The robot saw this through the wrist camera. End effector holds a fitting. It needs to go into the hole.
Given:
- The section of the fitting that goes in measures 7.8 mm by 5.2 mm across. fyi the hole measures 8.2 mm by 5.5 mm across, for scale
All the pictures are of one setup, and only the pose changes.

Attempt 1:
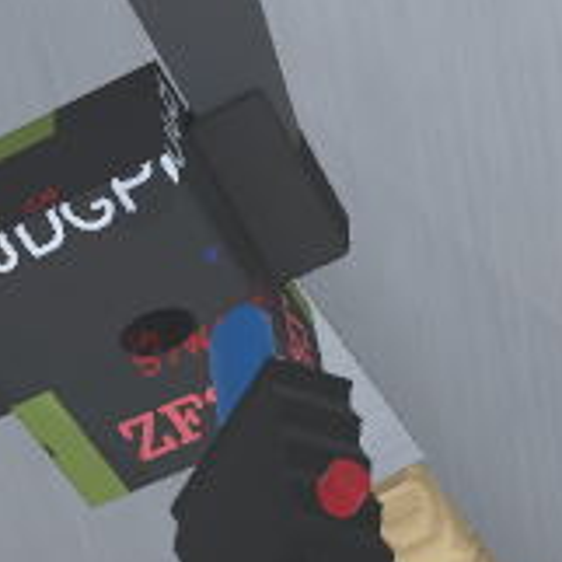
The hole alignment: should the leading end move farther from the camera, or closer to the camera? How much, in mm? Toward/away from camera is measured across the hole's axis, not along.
8.2 mm farther
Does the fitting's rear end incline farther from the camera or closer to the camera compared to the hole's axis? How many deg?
1° farther

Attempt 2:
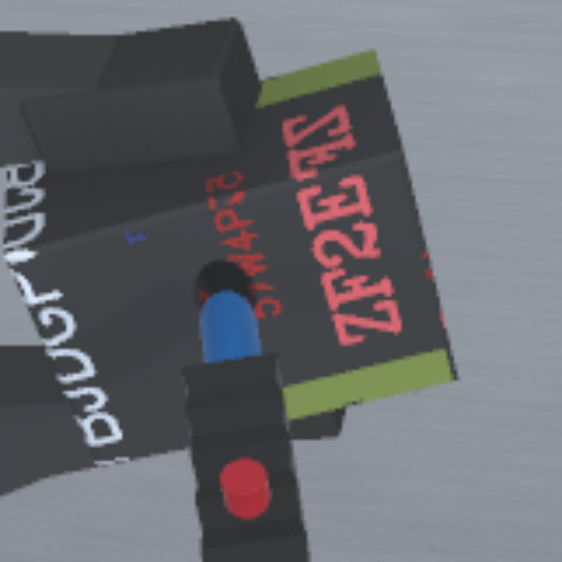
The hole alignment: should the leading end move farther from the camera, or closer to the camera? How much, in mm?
1.5 mm farther
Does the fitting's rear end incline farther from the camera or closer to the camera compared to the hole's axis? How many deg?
3° farther

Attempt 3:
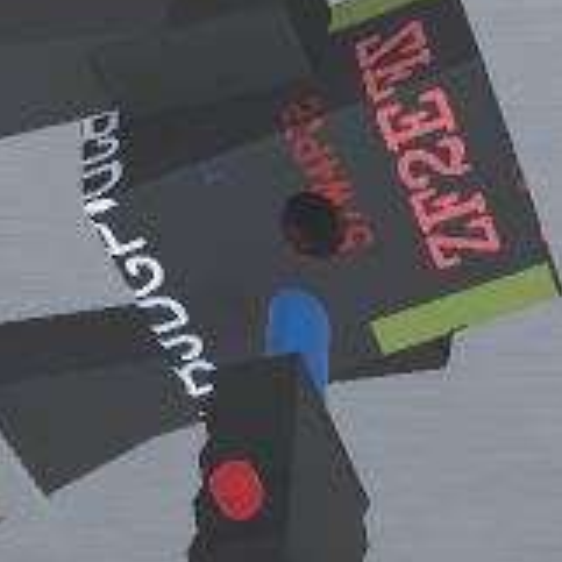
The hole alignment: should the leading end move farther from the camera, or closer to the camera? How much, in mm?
4.5 mm closer
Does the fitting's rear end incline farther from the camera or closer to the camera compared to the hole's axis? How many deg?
2° farther

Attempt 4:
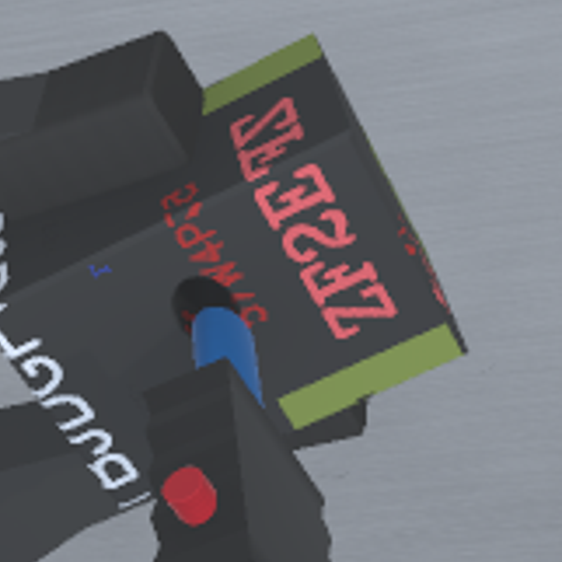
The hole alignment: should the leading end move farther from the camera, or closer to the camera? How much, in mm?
3.0 mm closer
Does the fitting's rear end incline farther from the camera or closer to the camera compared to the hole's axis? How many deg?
1° farther

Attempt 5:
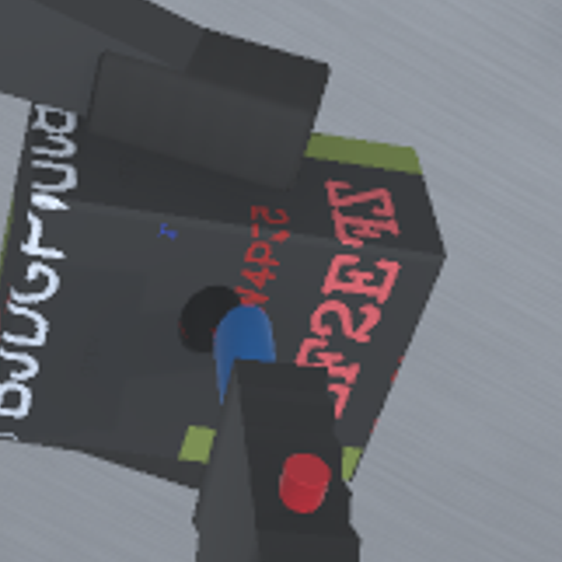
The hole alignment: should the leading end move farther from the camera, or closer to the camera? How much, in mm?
2.0 mm closer
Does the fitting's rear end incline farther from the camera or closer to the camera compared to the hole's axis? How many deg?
0°

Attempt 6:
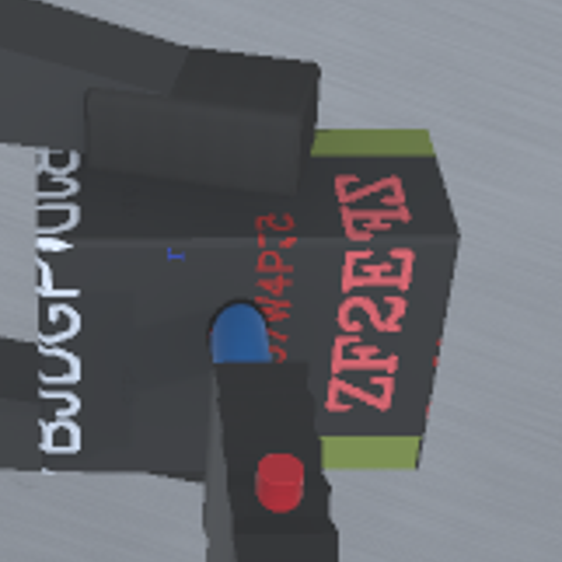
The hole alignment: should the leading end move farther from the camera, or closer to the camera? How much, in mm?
0.0 mm
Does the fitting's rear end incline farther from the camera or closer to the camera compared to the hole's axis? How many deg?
0°

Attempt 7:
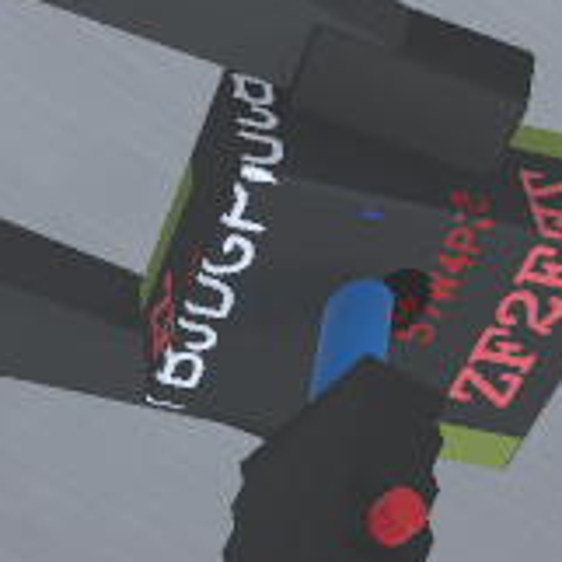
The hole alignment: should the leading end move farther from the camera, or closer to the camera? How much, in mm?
2.7 mm farther
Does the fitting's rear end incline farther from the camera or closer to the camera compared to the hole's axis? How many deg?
3° farther

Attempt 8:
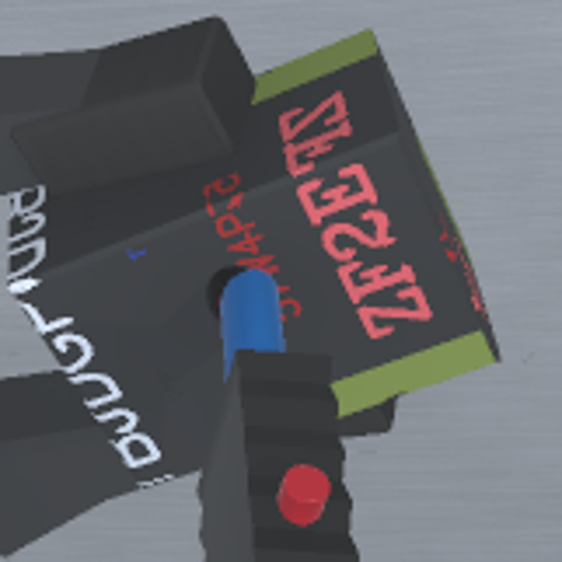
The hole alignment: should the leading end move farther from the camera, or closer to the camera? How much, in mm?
1.5 mm farther
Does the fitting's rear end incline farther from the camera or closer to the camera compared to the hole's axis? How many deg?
8° farther
